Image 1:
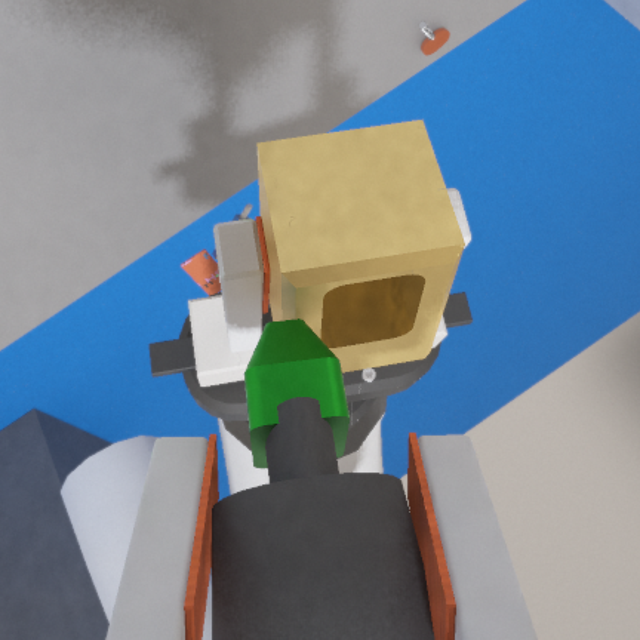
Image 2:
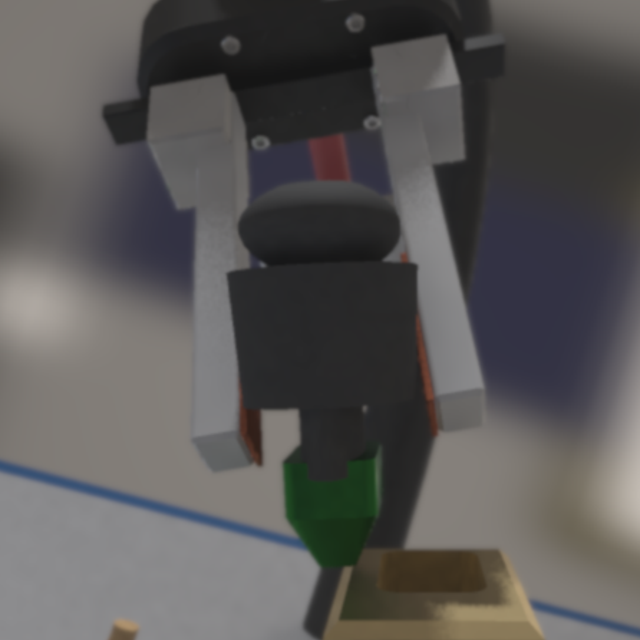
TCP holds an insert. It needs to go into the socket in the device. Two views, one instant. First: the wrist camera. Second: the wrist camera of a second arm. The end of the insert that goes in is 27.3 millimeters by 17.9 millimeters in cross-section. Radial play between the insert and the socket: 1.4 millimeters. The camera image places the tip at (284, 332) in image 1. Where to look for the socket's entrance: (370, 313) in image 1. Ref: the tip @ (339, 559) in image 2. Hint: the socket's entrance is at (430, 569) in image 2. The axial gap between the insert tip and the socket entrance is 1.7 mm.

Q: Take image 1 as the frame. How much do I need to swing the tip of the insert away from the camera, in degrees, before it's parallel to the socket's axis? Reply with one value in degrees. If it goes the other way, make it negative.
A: 1

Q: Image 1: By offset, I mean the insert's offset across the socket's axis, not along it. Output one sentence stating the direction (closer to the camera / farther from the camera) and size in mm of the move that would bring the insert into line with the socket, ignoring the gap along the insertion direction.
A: Move it 4.0 mm farther from the camera.

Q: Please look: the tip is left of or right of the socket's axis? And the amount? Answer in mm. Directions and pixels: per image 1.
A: Left, 18.0 mm

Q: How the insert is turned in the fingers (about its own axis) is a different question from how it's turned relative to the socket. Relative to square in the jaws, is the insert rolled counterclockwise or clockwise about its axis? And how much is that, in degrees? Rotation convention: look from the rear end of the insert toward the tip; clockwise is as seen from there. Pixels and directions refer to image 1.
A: Clockwise, 1°
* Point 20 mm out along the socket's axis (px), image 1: (394, 408)
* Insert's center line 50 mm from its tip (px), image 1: (322, 615)
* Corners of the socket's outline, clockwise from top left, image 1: (323, 288), (428, 271), (411, 335), (319, 350)
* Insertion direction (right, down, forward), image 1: [-0.17, -0.77, 0.61]
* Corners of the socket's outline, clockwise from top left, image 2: (381, 550), (476, 551), (489, 592), (375, 592)
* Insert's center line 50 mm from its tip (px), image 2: (326, 312)
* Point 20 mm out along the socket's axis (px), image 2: (430, 470)
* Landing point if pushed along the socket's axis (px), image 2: (339, 567)
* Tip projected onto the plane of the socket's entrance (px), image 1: (283, 324)
